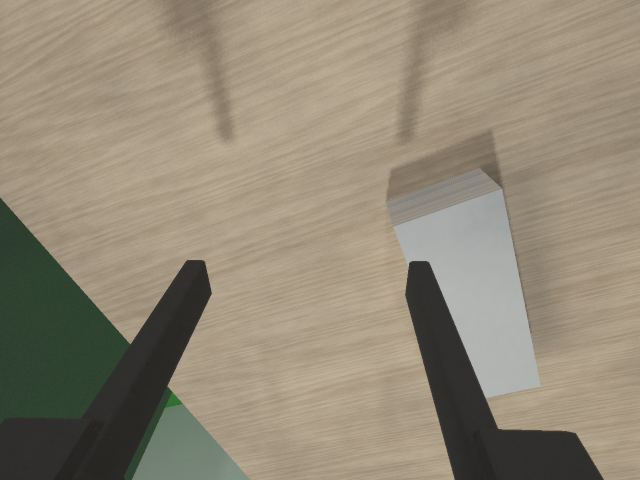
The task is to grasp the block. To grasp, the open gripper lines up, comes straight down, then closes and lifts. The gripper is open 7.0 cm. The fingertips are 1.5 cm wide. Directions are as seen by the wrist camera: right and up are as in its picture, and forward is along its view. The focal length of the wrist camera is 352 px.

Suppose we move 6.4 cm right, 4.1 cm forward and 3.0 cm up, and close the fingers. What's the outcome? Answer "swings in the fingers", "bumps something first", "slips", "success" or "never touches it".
success
